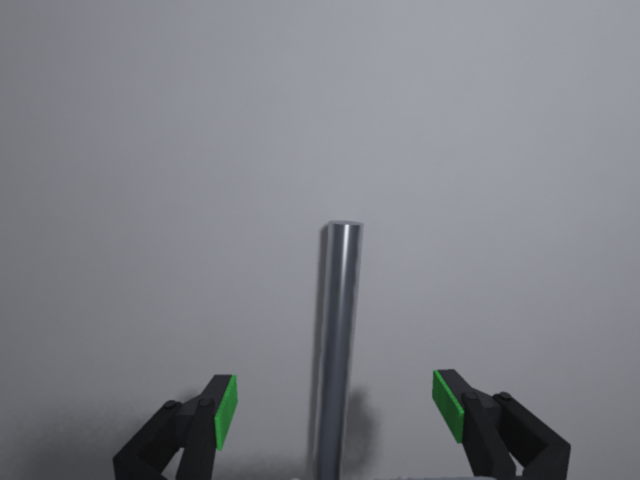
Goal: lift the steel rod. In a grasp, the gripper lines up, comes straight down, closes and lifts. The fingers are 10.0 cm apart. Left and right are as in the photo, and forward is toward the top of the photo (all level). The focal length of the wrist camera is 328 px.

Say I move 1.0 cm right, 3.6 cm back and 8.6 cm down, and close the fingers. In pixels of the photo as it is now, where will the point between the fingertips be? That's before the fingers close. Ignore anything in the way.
(340, 360)

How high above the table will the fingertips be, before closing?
0.9 cm

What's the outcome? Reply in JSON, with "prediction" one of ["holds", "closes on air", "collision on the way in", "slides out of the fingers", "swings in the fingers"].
{"prediction": "holds"}

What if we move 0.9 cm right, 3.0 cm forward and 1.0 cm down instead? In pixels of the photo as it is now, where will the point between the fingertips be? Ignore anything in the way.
(350, 322)

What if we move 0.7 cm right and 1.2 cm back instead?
(348, 406)
